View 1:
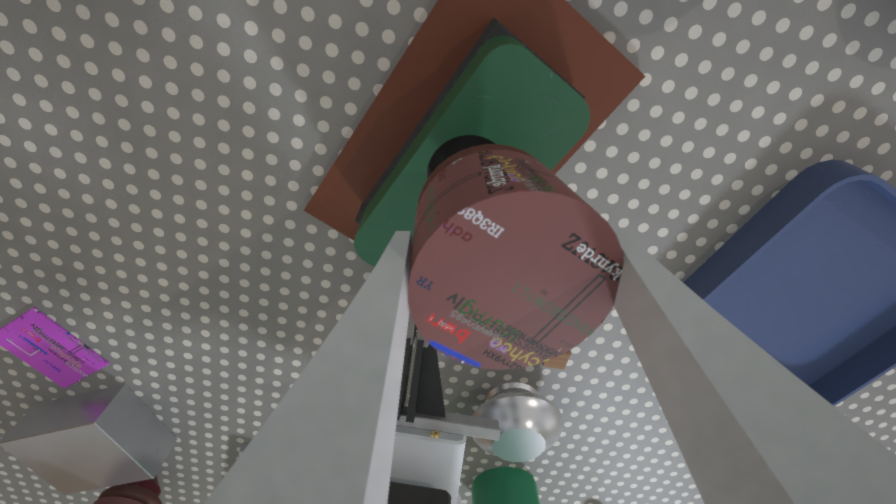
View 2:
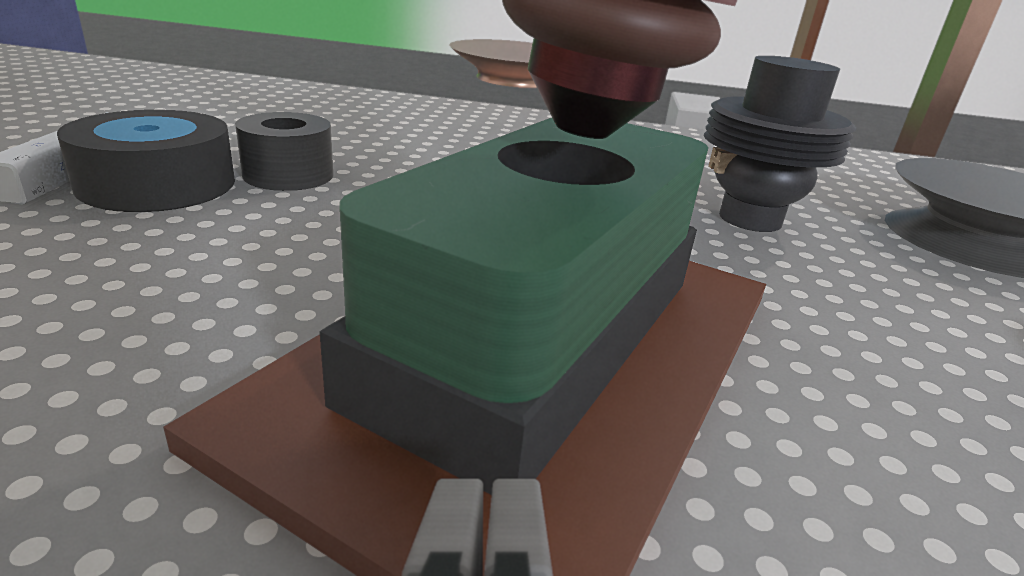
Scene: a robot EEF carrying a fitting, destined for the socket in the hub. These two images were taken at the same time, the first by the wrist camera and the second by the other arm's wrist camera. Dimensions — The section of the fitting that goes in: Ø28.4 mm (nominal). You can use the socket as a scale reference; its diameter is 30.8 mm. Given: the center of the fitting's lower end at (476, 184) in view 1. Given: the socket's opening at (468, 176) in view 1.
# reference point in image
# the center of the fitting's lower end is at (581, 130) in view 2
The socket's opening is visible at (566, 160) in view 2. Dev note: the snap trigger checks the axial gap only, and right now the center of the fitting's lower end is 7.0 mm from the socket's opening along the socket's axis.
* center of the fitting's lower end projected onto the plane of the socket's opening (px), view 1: (475, 176)
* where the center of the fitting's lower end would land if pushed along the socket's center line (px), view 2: (577, 161)
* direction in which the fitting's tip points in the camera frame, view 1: [-0.10, -0.52, 0.85]
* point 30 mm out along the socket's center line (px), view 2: (585, 15)
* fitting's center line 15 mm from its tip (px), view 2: (599, 59)
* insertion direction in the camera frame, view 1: [0.01, -0.52, 0.85]
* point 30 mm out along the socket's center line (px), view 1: (471, 212)
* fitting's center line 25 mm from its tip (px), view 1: (488, 216)
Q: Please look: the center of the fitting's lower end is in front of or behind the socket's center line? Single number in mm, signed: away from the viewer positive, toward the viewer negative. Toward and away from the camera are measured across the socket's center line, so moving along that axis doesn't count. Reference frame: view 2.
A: +1
